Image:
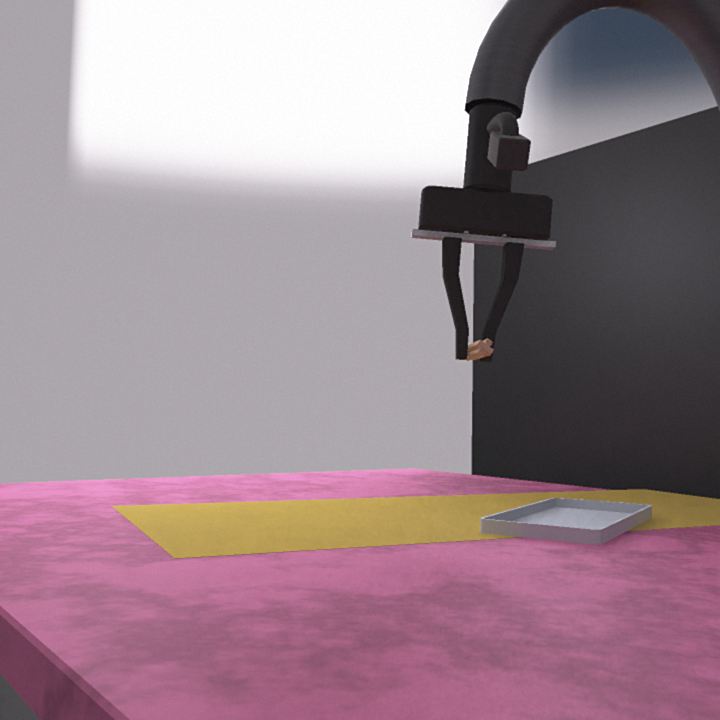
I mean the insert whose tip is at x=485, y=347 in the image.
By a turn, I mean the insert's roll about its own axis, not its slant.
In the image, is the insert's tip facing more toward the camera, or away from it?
toward
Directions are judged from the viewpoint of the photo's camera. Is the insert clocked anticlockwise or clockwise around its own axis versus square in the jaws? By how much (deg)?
clockwise, 31.0°
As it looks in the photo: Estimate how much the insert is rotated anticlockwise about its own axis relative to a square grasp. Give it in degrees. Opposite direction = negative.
-31.0
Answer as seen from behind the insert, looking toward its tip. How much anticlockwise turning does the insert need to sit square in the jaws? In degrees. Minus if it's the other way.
-31.0
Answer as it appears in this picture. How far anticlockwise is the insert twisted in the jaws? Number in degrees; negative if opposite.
-31.0
